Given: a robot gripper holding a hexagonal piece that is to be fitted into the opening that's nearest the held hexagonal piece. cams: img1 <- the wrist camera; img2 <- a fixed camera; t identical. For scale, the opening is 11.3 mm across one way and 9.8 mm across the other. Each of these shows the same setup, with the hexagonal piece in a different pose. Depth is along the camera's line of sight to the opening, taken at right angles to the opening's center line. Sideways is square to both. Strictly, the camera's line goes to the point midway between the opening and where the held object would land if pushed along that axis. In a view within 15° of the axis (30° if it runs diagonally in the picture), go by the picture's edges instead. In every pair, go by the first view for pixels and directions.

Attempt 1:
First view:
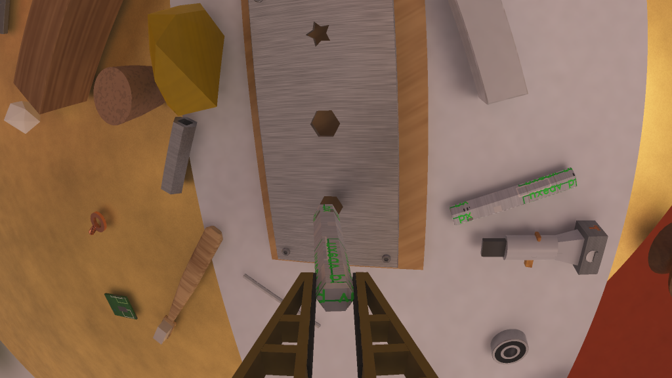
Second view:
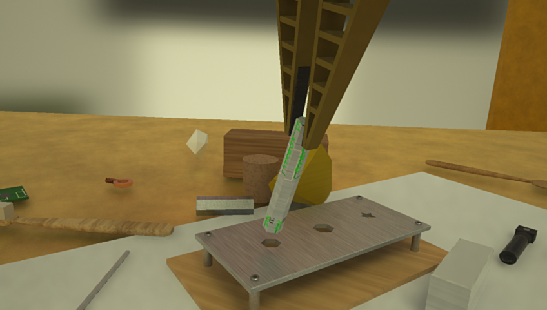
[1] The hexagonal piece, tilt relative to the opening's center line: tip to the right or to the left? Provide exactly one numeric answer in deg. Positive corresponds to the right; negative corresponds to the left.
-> -12

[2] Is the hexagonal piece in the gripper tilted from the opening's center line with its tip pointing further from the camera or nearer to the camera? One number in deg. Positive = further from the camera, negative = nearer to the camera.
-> +13

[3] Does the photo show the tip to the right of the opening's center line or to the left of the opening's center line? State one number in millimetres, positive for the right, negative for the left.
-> -0.1

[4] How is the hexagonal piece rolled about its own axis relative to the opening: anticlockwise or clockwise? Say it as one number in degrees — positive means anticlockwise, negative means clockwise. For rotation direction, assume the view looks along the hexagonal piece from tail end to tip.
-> -4

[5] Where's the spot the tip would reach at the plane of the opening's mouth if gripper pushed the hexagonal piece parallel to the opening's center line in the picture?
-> [330, 206]

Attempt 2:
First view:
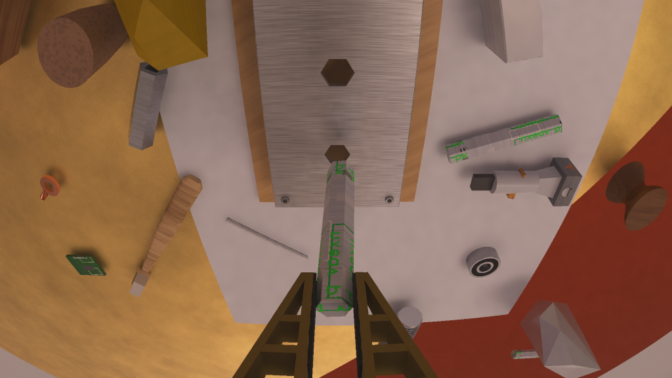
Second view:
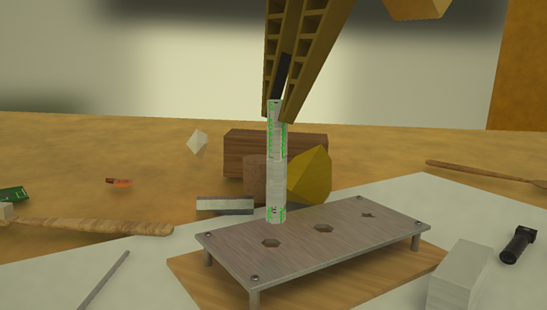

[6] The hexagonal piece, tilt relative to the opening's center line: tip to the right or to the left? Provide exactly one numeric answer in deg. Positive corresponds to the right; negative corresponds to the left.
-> +3

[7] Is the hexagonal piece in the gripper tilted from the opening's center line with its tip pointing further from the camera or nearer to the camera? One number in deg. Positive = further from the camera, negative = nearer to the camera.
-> 0

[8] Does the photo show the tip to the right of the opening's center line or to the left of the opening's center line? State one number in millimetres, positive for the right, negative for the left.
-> +1.4

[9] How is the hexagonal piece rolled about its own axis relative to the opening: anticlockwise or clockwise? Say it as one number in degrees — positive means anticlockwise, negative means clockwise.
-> +8

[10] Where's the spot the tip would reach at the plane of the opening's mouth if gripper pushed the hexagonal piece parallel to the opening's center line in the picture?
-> [340, 151]
